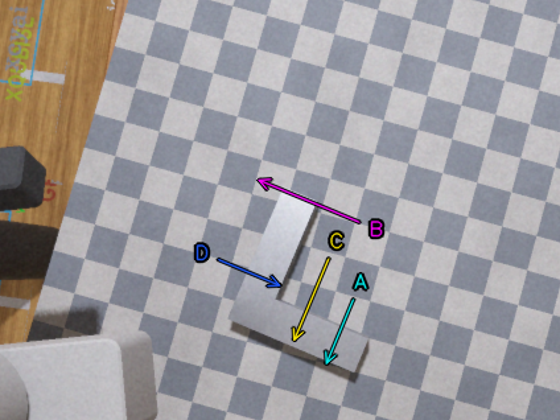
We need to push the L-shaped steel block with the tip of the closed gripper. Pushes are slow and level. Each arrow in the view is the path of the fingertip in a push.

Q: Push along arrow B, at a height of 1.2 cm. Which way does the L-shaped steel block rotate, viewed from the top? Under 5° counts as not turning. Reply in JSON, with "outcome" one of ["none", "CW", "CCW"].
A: {"outcome": "CCW"}
